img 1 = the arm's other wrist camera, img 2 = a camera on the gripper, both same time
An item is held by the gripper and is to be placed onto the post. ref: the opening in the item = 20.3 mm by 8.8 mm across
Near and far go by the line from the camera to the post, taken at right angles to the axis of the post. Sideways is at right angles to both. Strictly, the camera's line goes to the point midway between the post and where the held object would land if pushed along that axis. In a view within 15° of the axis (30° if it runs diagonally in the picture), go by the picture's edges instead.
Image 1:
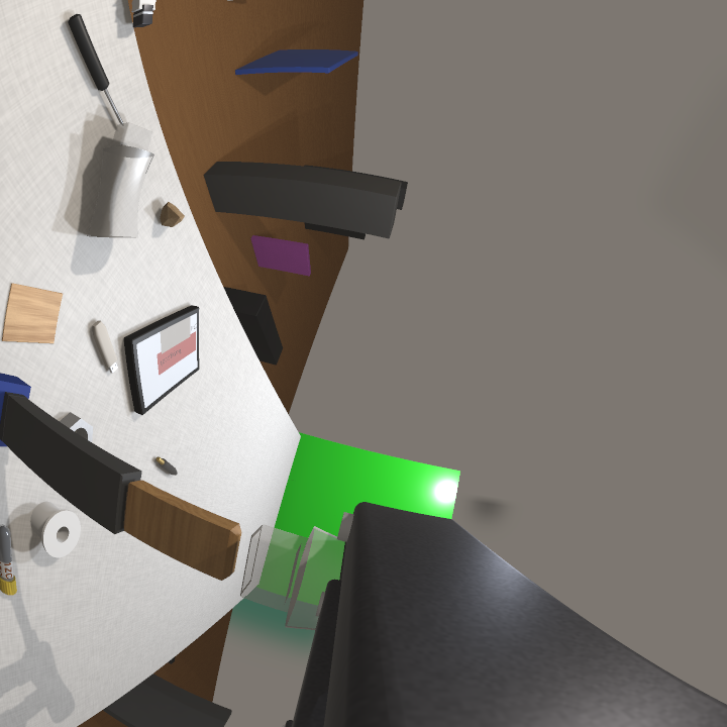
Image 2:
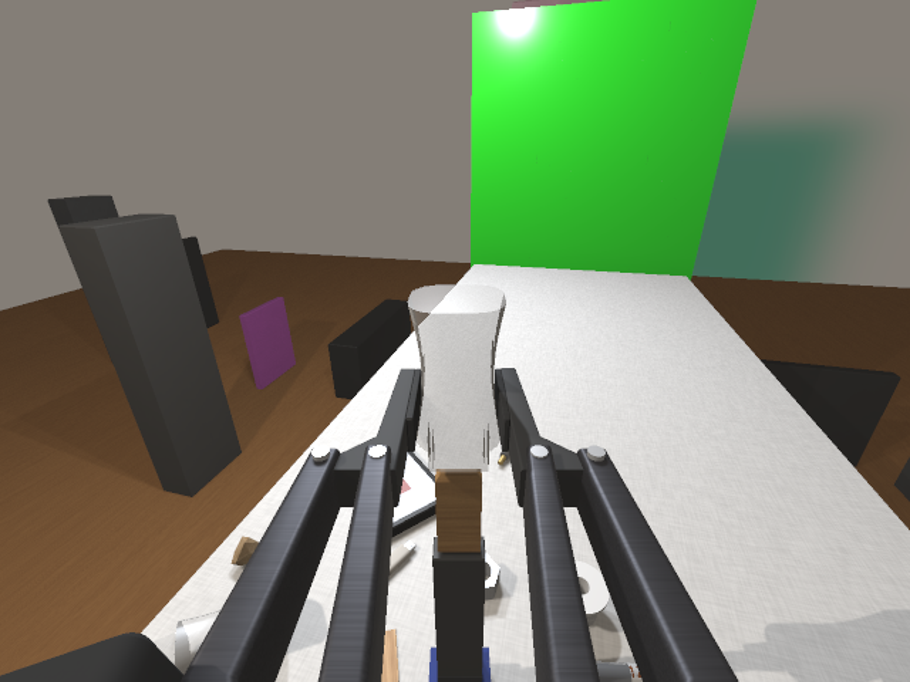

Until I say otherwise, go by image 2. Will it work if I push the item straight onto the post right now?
Yes. It's lined up and straight, so push it straight on.
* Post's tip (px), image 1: [235, 554]
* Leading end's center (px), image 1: [251, 560]
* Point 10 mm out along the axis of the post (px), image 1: [264, 565]
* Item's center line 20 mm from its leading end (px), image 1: [312, 579]
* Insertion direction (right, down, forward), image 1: [-0.97, -0.24, 0.04]
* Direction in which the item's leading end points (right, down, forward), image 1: [-0.97, -0.24, 0.04]
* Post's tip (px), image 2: [458, 472]
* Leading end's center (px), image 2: [458, 461]
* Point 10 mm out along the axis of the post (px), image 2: [458, 452]
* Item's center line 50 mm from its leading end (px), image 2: [457, 351]
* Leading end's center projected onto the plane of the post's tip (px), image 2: [458, 472]
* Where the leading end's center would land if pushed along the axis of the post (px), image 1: [235, 554]
